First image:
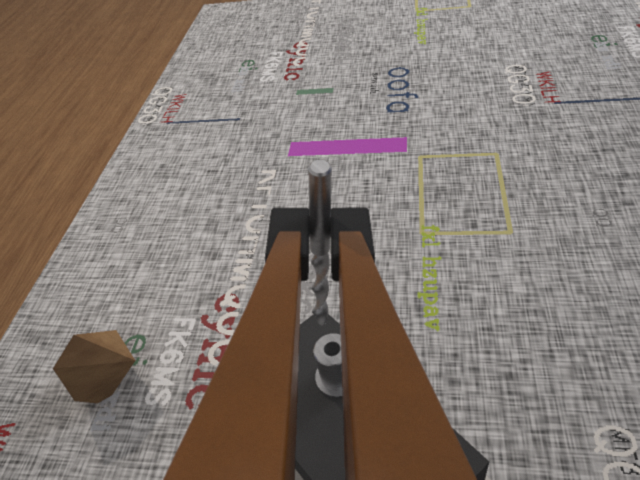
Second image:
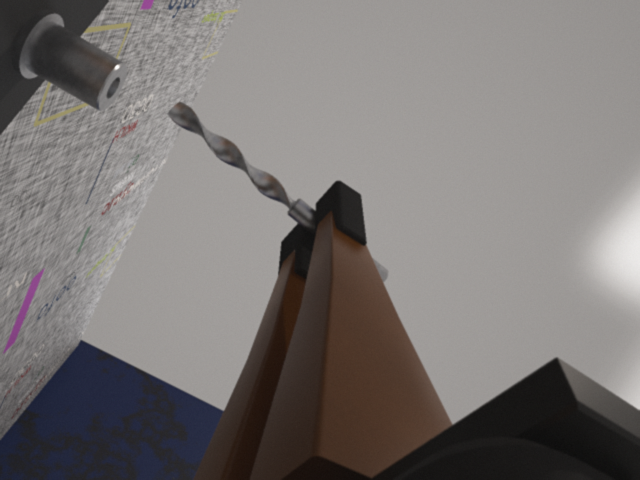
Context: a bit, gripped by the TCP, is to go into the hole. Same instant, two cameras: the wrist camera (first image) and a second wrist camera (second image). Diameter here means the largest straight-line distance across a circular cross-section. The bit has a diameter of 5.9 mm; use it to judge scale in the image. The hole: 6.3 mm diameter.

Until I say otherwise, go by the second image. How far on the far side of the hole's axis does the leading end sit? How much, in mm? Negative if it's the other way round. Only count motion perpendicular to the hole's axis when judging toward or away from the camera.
1.5

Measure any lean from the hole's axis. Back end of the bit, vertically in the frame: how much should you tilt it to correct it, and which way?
9°, up

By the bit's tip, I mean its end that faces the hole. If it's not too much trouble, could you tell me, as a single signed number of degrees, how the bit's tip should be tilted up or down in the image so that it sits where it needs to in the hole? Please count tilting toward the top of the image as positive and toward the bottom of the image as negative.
-9°

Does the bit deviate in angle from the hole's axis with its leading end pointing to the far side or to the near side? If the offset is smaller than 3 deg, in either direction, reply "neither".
neither

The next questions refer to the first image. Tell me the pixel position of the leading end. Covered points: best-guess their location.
(320, 319)

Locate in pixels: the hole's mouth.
(332, 348)

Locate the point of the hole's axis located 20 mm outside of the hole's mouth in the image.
(325, 317)

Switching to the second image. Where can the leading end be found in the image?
(173, 107)

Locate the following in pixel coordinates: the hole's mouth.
(113, 87)

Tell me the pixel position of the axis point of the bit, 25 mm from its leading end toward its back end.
(247, 168)

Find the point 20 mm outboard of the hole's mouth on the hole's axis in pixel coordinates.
(182, 128)

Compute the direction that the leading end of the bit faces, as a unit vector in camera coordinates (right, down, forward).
[-0.77, -0.63, -0.14]

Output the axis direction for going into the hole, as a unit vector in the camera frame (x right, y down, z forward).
[-0.86, -0.49, -0.15]

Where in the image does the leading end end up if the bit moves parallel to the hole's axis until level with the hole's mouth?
(121, 77)

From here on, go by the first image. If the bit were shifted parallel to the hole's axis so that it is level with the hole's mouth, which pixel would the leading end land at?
(325, 342)

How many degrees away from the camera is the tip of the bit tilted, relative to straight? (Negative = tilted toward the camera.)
7°

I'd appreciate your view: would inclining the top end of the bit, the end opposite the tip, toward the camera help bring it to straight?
No
